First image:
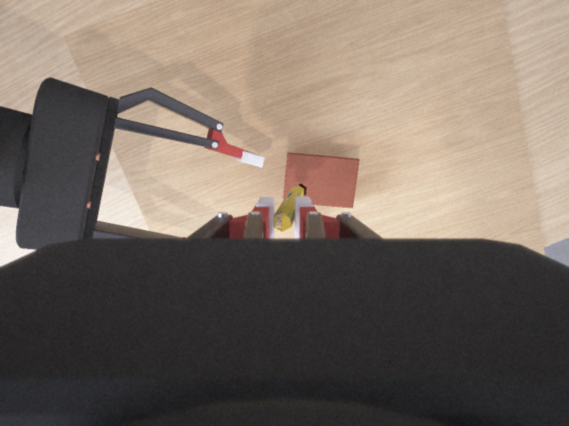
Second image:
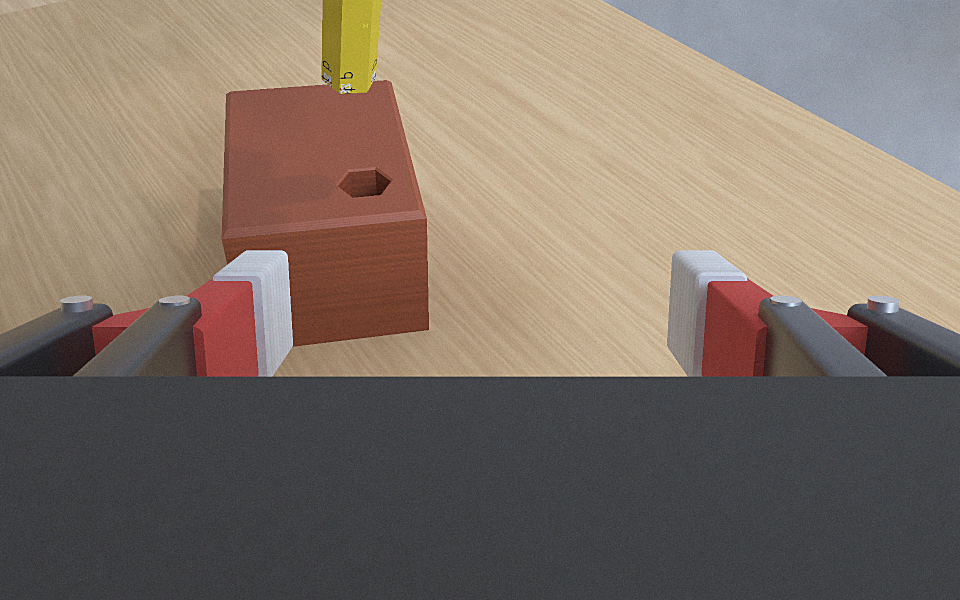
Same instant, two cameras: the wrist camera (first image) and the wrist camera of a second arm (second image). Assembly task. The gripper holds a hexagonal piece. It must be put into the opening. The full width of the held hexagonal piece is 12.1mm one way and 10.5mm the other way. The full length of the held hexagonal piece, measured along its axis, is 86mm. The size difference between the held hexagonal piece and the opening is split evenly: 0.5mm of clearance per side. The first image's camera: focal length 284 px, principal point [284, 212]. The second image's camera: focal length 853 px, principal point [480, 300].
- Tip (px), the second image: [348, 80]
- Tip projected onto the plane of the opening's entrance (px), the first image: [295, 187]

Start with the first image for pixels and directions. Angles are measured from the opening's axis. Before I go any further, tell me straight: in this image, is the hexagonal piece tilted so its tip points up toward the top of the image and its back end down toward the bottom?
Yes
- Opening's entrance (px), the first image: [300, 190]
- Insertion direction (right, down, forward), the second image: [-0.03, 0.74, 0.67]

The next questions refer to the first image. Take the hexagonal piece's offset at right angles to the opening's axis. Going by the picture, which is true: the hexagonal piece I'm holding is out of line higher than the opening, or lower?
higher

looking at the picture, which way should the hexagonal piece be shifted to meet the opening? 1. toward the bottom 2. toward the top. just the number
1

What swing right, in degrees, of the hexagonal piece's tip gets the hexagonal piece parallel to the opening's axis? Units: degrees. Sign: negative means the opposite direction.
-9

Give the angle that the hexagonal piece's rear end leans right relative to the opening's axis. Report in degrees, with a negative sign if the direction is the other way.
-9
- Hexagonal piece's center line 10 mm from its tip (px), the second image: [350, 41]
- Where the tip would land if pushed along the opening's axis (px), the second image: [358, 193]

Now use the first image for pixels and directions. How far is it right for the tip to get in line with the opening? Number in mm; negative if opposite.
4

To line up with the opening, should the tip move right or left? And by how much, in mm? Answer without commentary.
4 mm right
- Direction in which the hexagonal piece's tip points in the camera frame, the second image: [-0.15, 0.64, 0.75]
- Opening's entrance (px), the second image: [364, 181]
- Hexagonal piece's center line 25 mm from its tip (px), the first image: [294, 198]
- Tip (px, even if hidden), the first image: [297, 191]
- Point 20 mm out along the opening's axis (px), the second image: [358, 110]

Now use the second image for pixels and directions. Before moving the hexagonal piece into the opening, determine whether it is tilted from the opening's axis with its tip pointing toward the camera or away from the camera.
Away
